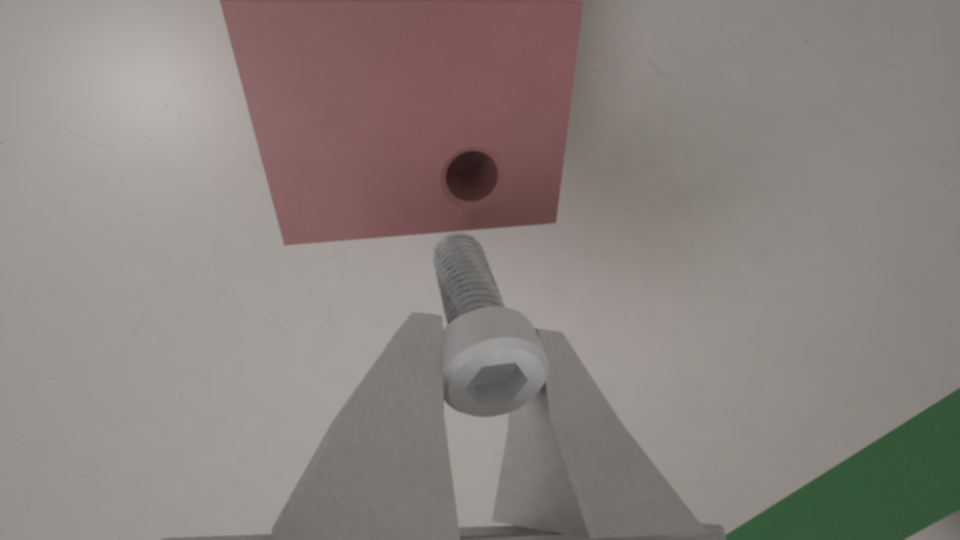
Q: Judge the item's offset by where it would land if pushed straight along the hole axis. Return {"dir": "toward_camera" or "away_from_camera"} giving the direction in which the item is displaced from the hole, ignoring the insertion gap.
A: {"dir": "away_from_camera"}

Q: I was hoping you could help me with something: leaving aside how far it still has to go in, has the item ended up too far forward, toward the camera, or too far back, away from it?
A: back

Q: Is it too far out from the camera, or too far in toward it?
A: Too far out from the camera, 15 mm.

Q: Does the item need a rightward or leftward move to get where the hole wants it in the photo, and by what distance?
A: Rightward, 13 mm

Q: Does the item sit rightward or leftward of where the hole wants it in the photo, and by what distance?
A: Leftward, 13 mm

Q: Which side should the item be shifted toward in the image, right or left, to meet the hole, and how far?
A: Right, 13 mm
